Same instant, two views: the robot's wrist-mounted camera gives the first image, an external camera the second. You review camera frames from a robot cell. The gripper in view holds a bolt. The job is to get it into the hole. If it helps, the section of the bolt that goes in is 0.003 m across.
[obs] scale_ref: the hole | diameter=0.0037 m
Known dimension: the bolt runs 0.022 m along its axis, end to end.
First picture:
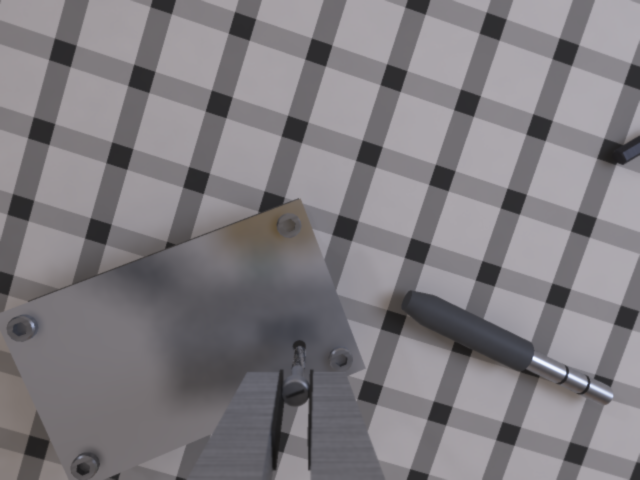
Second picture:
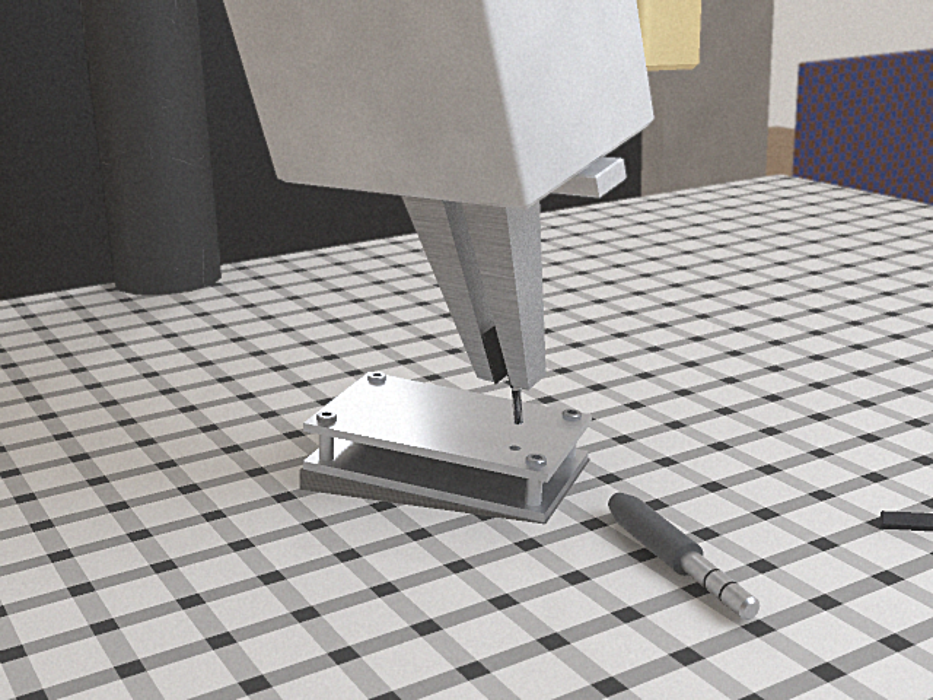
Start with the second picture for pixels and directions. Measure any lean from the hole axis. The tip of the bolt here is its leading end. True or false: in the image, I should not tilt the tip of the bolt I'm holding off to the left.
False
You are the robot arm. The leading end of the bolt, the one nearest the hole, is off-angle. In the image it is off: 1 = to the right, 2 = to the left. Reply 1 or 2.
1
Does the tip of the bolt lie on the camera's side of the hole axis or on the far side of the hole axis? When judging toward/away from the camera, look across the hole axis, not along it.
Far side
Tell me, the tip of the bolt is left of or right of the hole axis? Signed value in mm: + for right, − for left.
0.5
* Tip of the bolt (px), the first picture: (300, 351)
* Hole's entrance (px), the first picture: (299, 346)
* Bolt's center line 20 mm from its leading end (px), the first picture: (295, 390)
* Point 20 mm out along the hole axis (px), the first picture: (304, 374)
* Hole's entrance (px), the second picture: (515, 448)
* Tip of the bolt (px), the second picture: (518, 423)
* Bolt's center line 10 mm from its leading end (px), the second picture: (516, 392)
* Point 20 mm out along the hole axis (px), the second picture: (519, 388)
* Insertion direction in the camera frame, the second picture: [-0.05, 0.94, 0.35]
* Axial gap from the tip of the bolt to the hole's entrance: 8.1 mm
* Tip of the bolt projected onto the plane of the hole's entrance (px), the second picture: (516, 446)
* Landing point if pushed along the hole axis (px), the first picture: (298, 342)
